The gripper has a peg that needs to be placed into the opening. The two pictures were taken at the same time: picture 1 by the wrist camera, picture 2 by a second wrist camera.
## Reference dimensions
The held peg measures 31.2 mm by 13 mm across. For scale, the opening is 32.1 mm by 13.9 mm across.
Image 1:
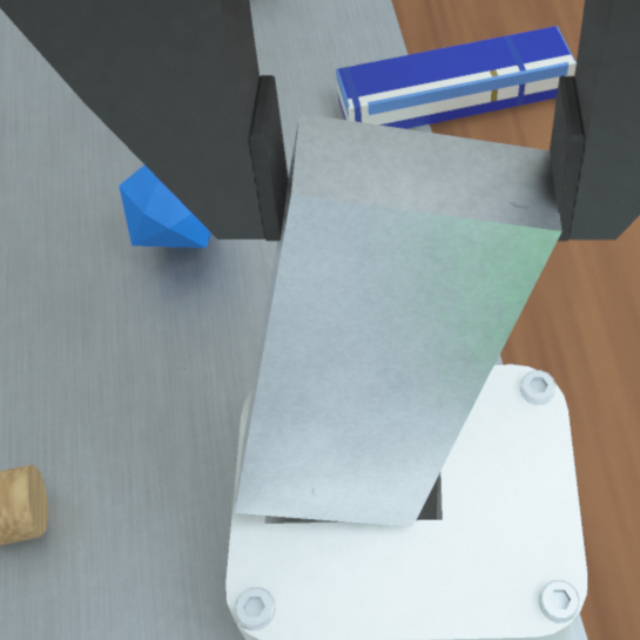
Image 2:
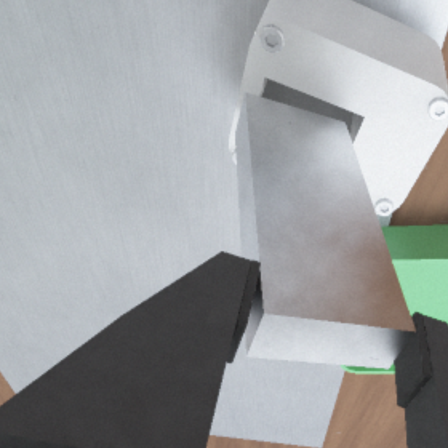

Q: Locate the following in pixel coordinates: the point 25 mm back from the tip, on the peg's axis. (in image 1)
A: (349, 416)
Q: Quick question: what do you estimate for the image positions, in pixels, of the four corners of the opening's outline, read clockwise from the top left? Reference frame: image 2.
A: (264, 77), (365, 116), (349, 153), (254, 118)
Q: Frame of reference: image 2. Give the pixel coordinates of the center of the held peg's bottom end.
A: (290, 127)
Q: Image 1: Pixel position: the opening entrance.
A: (354, 484)
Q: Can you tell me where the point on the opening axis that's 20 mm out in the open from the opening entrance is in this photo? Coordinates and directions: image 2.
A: (302, 152)
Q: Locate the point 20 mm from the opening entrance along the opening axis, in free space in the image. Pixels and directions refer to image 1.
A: (348, 441)
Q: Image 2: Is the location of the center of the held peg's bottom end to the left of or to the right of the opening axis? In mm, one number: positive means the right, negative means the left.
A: -4.8
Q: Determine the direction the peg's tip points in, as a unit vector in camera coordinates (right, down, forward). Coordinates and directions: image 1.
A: [-0.22, 0.64, 0.74]
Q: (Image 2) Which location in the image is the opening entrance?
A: (309, 117)
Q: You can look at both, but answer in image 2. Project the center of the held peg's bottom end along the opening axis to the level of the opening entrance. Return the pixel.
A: (293, 118)
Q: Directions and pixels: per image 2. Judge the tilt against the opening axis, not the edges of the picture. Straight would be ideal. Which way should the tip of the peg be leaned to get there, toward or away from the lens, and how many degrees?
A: Toward the lens, 4°
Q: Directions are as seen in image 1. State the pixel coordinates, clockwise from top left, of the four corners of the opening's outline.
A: (269, 450), (440, 447), (442, 519), (264, 523)
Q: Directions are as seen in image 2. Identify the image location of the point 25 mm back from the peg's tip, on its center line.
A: (299, 174)
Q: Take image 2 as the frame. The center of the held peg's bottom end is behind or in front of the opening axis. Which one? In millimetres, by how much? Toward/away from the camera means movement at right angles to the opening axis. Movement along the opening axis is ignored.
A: 1.7 mm behind
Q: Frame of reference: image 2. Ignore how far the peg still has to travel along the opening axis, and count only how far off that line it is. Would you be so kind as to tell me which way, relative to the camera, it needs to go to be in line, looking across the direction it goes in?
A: Toward the camera
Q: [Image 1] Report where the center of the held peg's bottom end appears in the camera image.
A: (326, 485)
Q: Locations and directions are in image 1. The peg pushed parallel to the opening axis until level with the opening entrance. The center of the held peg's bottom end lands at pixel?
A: (329, 496)
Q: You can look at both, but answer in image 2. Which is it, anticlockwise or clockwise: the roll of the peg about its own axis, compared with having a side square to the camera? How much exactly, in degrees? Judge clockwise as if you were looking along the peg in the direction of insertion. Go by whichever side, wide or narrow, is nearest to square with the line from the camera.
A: 27° clockwise
